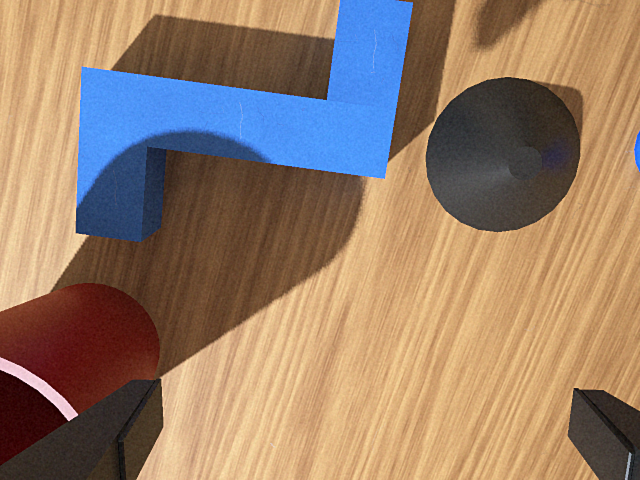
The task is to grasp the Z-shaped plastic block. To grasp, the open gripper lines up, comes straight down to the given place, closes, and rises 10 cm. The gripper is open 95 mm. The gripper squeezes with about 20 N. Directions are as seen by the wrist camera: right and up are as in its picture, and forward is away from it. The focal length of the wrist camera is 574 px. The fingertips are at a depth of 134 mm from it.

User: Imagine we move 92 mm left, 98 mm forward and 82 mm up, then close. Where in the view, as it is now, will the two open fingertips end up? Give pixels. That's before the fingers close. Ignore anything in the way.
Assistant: [2, 132] and [236, 136]

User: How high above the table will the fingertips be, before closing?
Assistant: 7 mm

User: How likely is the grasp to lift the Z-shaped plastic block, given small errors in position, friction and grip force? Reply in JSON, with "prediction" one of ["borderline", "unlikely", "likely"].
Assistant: {"prediction": "unlikely"}
